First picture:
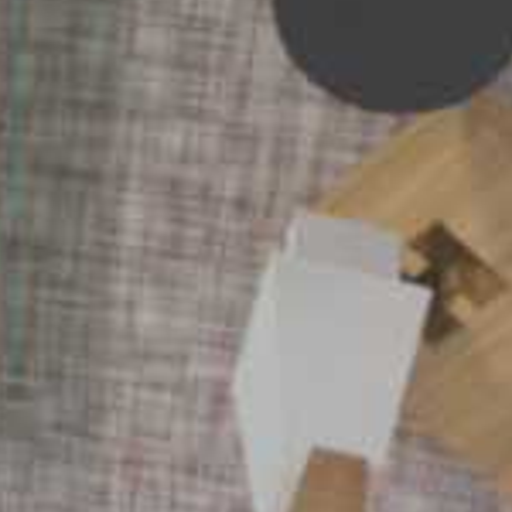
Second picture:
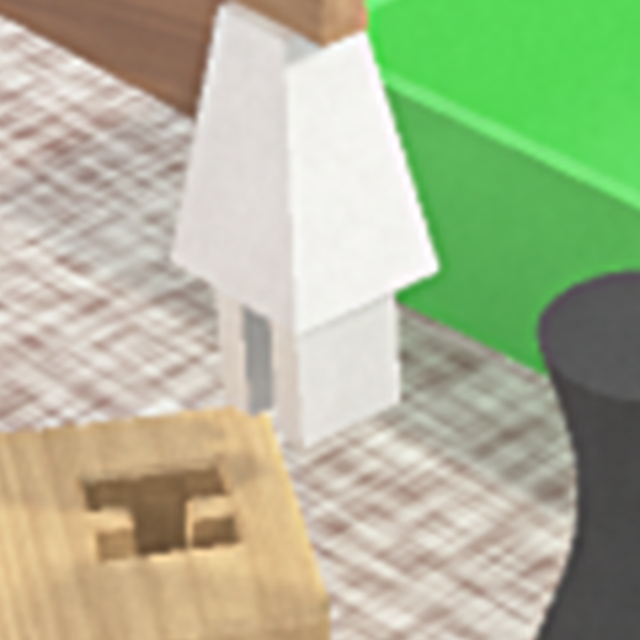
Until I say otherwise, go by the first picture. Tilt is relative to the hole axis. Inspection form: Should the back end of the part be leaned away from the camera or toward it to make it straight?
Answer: The back end should be leaned 4° toward the camera.

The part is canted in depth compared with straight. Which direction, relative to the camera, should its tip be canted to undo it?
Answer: Away from the camera

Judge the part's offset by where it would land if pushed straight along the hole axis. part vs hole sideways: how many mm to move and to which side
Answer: 13.2 mm, right

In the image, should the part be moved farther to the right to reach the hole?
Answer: Yes

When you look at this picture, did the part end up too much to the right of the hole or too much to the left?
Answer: left

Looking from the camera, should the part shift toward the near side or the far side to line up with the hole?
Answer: Far side

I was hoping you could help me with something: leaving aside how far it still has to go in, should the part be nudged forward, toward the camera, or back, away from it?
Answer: back

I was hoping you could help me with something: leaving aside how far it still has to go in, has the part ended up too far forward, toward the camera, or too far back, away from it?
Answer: forward

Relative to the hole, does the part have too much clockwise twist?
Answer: No.

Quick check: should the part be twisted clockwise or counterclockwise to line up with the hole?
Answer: clockwise

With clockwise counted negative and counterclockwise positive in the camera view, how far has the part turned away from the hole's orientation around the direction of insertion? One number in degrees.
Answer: +29°
